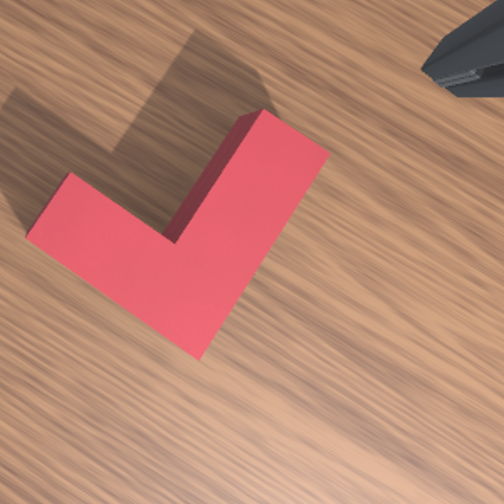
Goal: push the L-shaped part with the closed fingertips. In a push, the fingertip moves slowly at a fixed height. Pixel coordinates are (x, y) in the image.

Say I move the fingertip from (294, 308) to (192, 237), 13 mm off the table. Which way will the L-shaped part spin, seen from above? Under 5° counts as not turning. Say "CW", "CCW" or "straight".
straight
